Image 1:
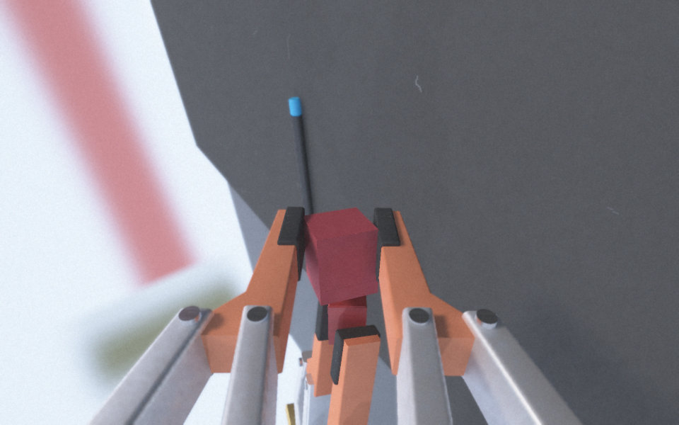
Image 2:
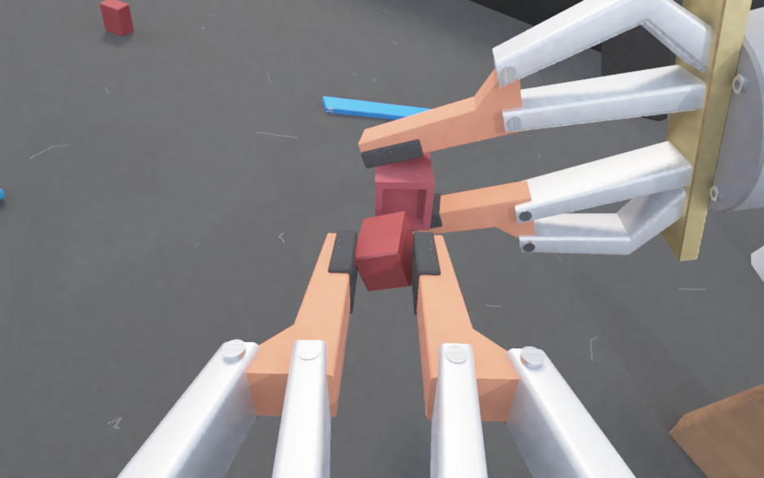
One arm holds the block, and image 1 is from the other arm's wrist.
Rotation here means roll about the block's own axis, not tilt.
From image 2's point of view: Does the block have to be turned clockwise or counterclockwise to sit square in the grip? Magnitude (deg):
clockwise, 19°

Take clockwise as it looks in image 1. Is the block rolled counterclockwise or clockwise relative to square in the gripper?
clockwise

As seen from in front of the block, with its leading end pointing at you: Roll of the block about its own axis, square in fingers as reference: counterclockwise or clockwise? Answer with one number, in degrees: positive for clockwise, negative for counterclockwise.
19

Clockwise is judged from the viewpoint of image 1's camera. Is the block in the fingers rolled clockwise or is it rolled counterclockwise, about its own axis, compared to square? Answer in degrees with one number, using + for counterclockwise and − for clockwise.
-19
